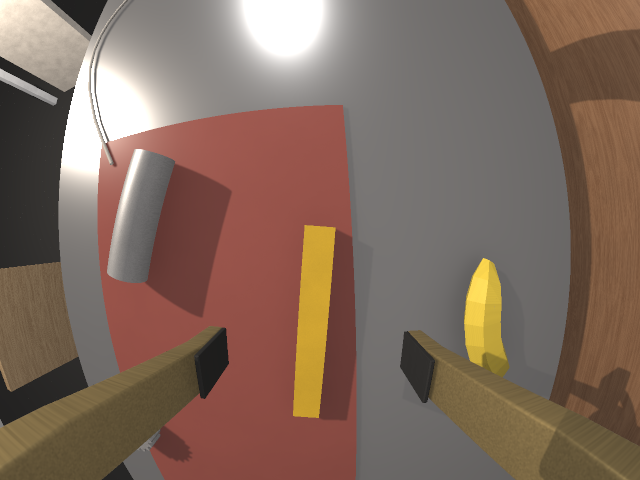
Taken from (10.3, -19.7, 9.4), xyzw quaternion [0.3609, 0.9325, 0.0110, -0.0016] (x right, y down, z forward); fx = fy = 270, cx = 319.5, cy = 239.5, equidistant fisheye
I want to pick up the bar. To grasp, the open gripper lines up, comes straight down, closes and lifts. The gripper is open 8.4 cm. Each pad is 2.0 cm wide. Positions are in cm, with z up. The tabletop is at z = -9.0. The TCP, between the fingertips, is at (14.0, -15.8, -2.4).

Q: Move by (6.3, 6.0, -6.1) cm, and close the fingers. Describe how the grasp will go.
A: It's held firmly, and lifts cleanly.
